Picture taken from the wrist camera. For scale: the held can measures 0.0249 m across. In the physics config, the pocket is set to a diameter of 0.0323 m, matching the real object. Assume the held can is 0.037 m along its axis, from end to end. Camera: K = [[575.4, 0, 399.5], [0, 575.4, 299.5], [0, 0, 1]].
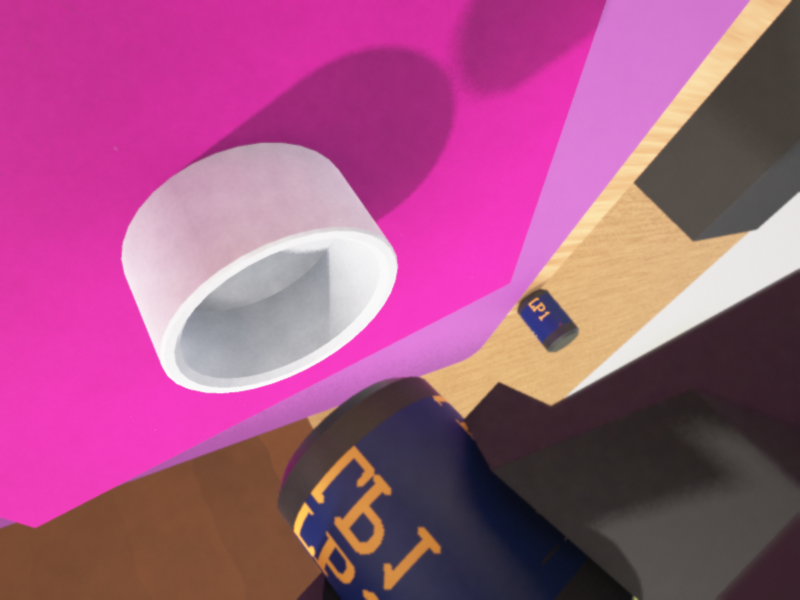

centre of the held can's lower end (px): (348, 436)
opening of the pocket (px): (290, 320)
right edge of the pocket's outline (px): (382, 270)
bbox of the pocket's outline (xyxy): [182, 244, 382, 383]
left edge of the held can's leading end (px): (285, 491)
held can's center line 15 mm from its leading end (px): (425, 526)
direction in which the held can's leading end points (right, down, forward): [-0.66, -0.62, 0.43]
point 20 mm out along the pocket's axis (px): (352, 432)
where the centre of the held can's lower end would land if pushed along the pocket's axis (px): (283, 315)
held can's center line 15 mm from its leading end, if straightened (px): (406, 542)

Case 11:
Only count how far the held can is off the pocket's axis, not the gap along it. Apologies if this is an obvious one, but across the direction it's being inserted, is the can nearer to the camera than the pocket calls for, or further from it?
nearer

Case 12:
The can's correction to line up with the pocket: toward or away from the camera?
Away

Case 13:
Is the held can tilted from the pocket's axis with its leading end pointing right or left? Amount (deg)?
11.2° left

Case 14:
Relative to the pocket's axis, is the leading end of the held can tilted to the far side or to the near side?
far side

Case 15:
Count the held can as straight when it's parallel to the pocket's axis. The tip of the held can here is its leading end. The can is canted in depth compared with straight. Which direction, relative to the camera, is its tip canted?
Away from the camera
